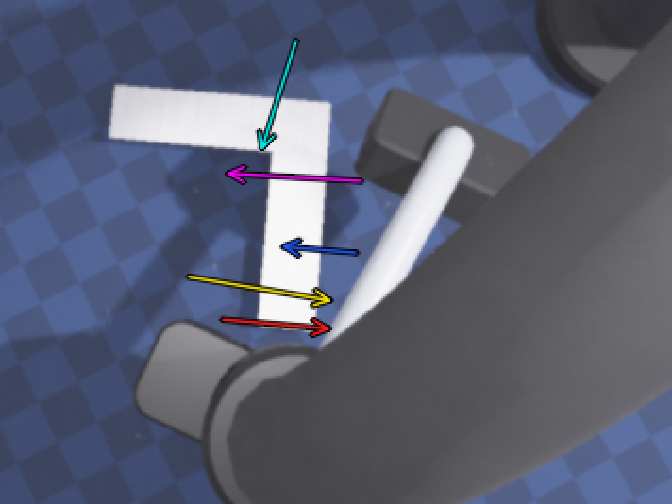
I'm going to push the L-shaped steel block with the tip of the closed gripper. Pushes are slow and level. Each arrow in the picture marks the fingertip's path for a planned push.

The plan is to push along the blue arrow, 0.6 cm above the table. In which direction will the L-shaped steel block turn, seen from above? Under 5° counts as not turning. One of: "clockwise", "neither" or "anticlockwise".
clockwise
